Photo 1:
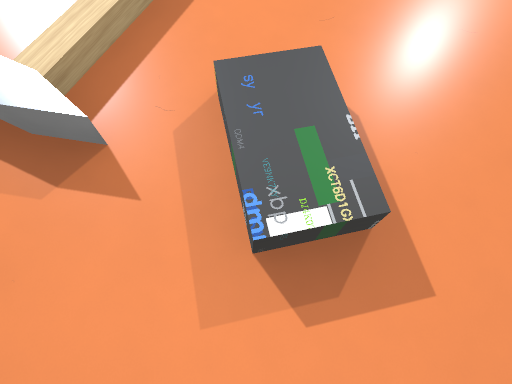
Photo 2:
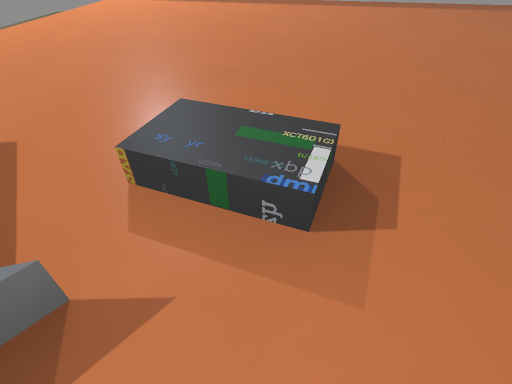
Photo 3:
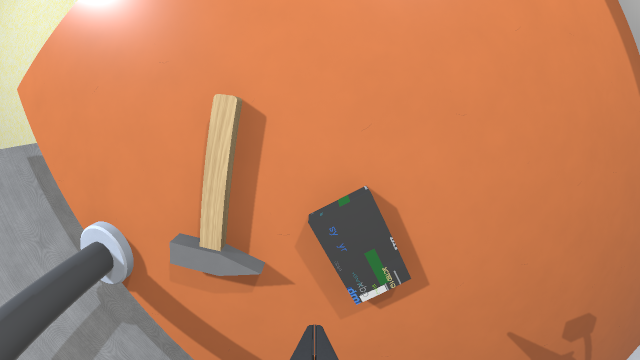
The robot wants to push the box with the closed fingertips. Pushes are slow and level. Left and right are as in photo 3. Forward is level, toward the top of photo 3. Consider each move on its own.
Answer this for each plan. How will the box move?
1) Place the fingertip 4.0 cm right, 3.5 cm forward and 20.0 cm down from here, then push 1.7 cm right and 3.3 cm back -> It slides, and turns clockwise by about 5° (seen from above).
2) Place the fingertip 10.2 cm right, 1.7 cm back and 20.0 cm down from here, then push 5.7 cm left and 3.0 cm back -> It slides, and turns counterclockwise by about 20° (seen from above).
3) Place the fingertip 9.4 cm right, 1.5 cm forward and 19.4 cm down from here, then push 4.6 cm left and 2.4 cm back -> It slides, and turns counterclockwise by about 15° (seen from above).
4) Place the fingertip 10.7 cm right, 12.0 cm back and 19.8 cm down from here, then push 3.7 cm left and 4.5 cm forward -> It slides along with almost no turn.
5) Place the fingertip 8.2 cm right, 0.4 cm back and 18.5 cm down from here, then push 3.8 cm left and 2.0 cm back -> It slides, and turns counterclockwise by about 20° (seen from above).
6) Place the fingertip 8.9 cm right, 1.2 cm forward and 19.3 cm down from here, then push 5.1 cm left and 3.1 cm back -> It slides, and turns counterclockwise by about 25° (seen from above).
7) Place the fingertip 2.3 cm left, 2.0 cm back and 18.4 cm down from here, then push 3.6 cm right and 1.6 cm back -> It slides, and turns clockwise by about 10° (seen from above).
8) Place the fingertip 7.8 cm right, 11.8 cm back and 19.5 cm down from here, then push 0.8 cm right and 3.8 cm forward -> It slides, and turns counterclockwise by about 15° (seen from above).
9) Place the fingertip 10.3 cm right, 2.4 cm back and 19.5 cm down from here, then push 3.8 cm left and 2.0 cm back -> It slides along with almost no turn.
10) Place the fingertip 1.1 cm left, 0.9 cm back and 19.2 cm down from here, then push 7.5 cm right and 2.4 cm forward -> It slides, and turns clockwise by about 10° (seen from above).
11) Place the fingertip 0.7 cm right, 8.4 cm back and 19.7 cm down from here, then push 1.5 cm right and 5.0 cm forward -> It slides, and turns clockwise by about 25° (seen from above).
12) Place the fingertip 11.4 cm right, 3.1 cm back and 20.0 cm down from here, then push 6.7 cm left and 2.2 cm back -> It slides along with almost no turn.
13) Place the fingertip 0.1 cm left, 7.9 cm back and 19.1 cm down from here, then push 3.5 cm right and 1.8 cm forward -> It slides along with almost no turn.
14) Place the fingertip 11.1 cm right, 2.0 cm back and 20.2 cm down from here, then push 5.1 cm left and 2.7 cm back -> It slides along with almost no turn.
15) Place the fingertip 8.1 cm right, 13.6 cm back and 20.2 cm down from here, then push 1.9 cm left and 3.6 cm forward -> It slides along with almost no turn.
